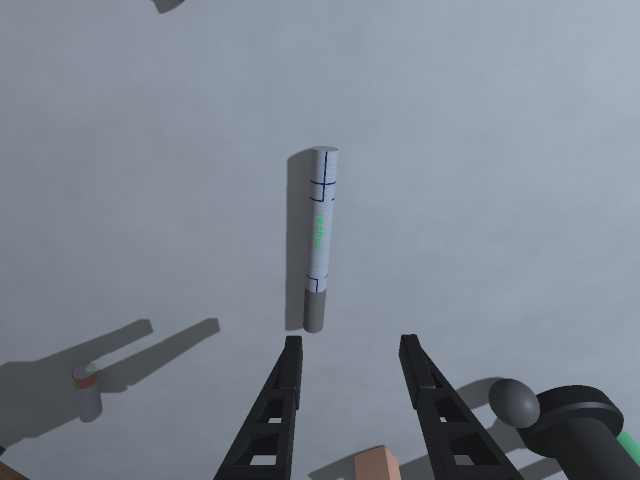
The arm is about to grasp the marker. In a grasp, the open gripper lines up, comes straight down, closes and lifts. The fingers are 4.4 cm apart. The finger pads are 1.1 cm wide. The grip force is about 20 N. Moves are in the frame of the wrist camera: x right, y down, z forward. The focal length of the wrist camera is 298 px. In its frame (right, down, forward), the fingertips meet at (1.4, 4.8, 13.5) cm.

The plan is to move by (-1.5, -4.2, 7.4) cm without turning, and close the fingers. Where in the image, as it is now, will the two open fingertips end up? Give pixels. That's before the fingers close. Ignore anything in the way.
(287, 248) and (349, 247)

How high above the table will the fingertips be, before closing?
0.6 cm

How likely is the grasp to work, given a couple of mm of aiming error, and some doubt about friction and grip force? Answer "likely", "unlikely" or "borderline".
likely
